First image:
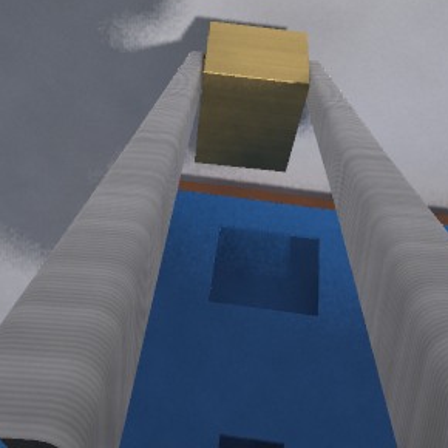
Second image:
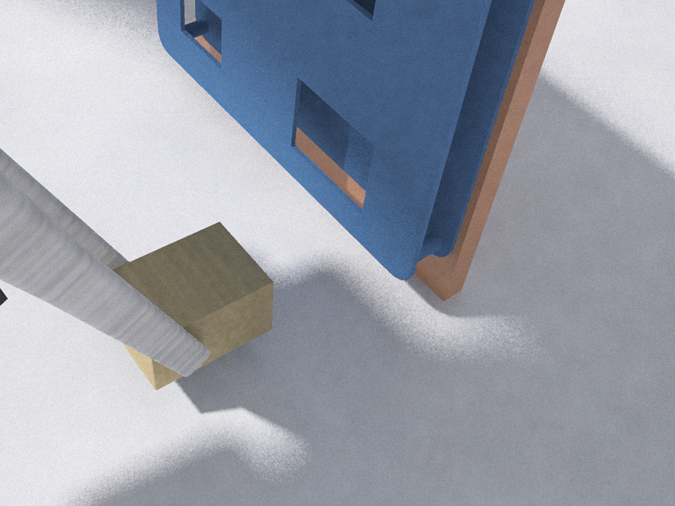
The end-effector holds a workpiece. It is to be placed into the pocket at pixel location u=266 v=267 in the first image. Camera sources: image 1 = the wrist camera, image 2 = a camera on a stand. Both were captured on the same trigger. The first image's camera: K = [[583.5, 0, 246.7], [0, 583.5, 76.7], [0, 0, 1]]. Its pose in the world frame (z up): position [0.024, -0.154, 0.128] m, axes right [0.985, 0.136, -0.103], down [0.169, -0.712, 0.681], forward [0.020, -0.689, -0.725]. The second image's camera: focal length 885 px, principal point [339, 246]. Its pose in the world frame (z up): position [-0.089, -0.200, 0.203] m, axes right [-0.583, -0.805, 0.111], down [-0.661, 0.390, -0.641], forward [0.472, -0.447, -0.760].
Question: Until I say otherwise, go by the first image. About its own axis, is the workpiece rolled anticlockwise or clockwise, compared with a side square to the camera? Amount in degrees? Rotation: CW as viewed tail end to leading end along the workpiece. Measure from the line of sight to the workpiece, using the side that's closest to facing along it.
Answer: 5 degrees anticlockwise
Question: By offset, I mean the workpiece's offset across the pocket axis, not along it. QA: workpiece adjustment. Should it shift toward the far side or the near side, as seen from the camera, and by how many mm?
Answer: Near side, 17.6 mm
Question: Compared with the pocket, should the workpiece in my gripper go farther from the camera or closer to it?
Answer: It should go closer to the camera.
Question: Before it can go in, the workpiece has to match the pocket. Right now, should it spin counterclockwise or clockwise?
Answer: clockwise
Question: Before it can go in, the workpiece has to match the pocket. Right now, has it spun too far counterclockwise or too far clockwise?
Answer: counterclockwise
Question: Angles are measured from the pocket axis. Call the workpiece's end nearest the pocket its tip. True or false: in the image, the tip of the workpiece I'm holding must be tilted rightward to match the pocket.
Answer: True
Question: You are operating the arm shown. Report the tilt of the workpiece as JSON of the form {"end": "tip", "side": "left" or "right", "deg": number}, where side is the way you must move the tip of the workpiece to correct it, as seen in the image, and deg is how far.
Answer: {"end": "tip", "side": "right", "deg": 3}
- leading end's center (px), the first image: [241, 141]
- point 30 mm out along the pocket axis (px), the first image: [277, 211]
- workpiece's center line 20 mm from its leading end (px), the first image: [250, 91]
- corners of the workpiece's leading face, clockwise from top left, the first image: [200, 111], [284, 121], [285, 172], [194, 163]
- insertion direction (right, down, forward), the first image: [-0.08, 0.72, 0.69]
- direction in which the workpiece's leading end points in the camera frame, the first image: [-0.12, 0.71, 0.69]
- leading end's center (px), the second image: [246, 275]
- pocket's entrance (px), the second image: [329, 146]
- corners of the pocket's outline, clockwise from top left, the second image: [297, 76], [374, 146], [361, 214], [290, 146]
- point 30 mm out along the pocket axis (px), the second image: [237, 191]
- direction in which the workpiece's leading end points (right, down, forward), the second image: [0.80, -0.40, 0.45]
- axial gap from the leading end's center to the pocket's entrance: 35.3 mm
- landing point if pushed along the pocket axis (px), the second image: [350, 218]
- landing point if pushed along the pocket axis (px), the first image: [234, 211]
